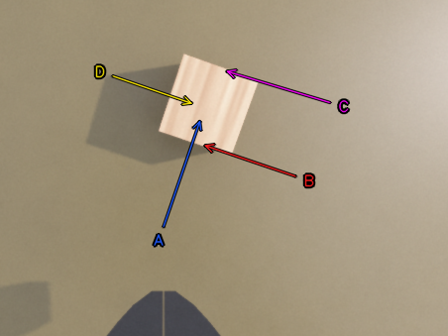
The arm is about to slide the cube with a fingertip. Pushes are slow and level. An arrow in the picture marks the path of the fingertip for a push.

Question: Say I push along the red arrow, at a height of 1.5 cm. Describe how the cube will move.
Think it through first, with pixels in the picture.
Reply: The push goes from [295, 176] to [205, 145].
In the picture, it goes mostly left.
The center of mass is at [204, 106].
The push's line passes below the center of mass.
Pushing left, below the center of mass, turns it clockwise.
Answer: It slides, and turns clockwise by about 40° (seen from above).
